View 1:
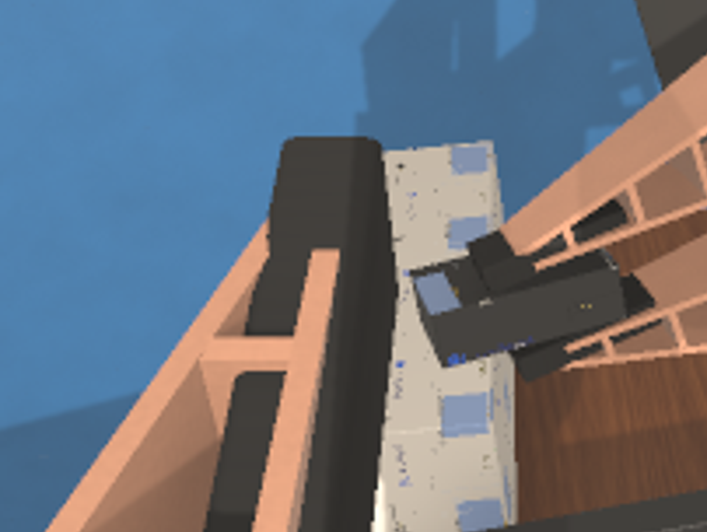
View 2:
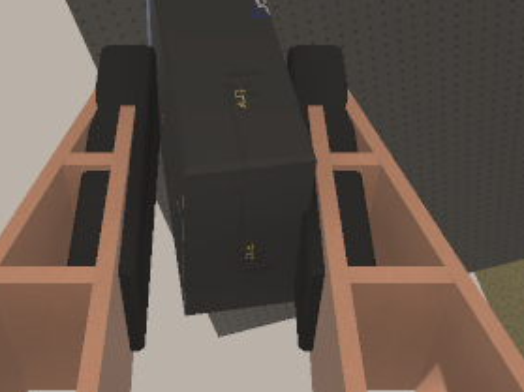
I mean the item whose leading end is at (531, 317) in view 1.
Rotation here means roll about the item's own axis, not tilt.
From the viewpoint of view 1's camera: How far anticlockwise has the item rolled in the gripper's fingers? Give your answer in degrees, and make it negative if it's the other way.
-9
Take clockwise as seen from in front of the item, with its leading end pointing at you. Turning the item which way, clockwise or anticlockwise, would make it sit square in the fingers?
Anticlockwise
